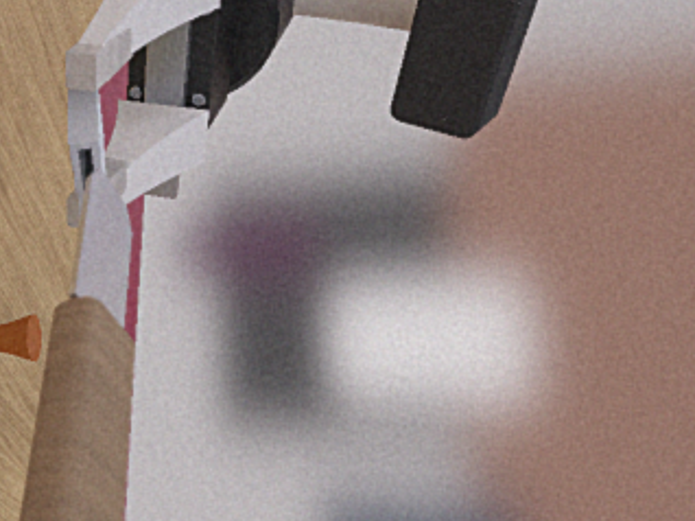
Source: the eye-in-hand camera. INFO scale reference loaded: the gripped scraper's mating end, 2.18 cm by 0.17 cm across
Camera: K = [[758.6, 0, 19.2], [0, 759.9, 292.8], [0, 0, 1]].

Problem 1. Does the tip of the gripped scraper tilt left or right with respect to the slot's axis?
Right
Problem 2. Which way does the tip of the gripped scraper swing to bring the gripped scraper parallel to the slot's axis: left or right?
Left
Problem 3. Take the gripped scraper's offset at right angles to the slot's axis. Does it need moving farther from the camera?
Yes.
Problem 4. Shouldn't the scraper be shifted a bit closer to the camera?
No
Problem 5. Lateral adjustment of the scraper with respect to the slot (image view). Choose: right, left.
Left
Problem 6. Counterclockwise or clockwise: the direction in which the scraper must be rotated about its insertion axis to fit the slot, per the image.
clockwise
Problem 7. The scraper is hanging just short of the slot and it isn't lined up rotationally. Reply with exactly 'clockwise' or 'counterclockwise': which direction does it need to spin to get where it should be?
clockwise
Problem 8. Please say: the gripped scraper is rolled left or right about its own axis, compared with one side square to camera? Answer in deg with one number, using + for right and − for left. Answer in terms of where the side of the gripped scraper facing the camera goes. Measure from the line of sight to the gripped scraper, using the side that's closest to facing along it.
-34
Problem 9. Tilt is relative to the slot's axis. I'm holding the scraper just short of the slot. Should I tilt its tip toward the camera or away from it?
Toward the camera.
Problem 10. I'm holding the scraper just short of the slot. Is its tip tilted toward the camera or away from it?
Away from the camera.
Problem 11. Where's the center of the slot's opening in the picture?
(89, 181)
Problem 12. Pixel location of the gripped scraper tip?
(112, 187)
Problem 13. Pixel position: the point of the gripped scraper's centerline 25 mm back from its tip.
(104, 253)
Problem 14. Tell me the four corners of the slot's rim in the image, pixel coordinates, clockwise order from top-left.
(77, 149), (91, 148), (99, 211), (86, 212)
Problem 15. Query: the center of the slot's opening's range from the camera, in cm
21.4 cm
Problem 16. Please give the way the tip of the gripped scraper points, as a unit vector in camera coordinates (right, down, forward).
[0.16, -0.74, 0.65]
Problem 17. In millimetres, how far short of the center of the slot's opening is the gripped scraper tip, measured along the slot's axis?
6 mm
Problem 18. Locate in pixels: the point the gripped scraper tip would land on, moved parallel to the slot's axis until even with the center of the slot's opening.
(111, 172)
